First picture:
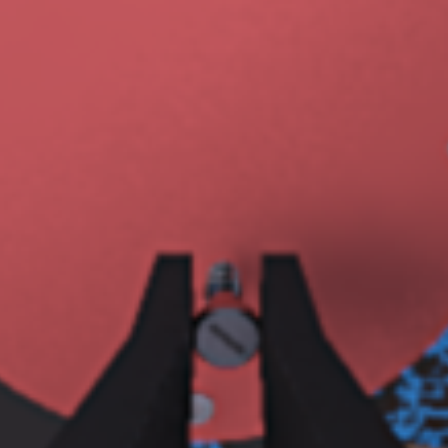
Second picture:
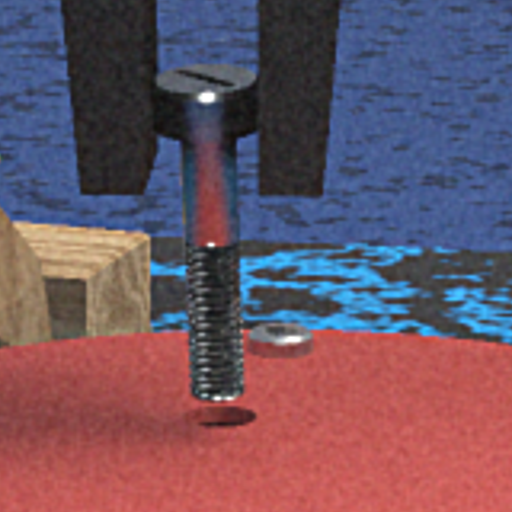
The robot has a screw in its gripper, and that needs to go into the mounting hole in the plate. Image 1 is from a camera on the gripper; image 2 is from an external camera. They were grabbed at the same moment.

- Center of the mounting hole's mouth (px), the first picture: (223, 292)
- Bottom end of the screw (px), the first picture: (223, 275)
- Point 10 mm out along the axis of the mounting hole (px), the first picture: (222, 318)
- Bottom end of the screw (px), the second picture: (217, 393)
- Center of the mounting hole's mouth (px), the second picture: (220, 416)
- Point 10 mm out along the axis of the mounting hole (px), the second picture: (220, 307)
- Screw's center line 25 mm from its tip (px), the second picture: (207, 116)
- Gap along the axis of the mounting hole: 4 mm
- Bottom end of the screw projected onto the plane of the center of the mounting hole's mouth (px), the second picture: (217, 432)
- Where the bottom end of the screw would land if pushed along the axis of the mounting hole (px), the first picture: (223, 266)
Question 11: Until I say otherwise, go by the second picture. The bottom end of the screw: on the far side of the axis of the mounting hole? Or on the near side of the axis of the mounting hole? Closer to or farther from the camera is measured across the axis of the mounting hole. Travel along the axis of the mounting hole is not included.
Near side
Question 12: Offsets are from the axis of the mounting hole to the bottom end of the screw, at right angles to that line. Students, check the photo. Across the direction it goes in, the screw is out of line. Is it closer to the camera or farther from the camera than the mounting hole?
Closer
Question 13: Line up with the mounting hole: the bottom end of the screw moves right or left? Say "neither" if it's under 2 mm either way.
neither
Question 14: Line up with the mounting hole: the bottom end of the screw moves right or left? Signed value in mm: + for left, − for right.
0
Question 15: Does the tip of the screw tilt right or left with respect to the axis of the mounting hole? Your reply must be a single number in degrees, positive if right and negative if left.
1.6
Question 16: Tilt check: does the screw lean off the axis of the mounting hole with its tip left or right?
Right
